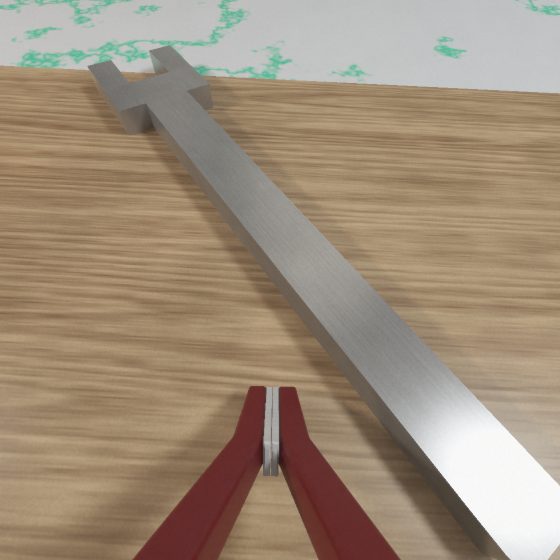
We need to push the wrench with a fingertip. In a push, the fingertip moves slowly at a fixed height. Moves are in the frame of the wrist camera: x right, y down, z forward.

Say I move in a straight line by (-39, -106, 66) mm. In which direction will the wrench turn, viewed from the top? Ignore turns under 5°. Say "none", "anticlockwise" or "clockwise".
none
